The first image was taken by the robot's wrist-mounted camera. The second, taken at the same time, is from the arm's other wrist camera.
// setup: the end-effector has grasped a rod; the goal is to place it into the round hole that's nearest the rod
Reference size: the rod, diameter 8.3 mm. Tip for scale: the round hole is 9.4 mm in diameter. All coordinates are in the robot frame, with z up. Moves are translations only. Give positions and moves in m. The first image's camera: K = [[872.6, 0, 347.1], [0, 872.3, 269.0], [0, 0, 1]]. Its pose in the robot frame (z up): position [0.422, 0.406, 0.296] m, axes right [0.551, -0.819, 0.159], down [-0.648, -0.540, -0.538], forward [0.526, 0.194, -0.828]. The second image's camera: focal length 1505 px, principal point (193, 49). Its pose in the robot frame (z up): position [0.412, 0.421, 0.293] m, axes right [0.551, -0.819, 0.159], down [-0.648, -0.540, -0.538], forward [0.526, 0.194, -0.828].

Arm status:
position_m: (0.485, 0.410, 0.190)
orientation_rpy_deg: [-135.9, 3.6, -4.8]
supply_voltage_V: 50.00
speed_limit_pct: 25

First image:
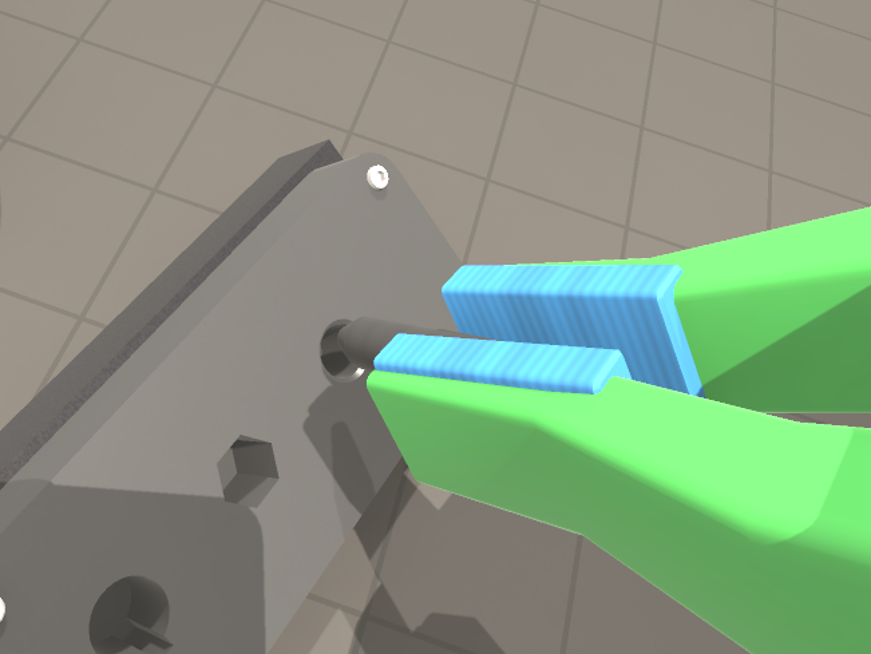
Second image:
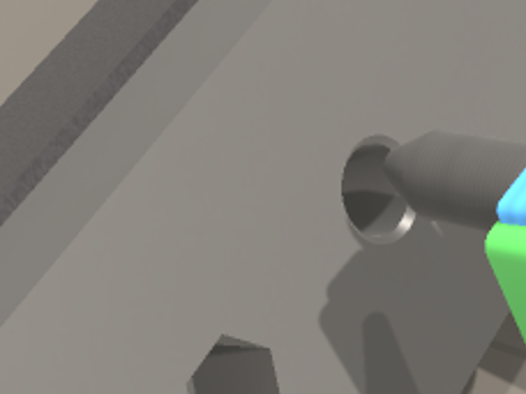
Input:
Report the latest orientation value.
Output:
[-135.9, 3.6, -4.8]

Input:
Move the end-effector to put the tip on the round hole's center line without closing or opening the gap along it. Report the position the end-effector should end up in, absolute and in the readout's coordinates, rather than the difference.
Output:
(0.488, 0.406, 0.187)
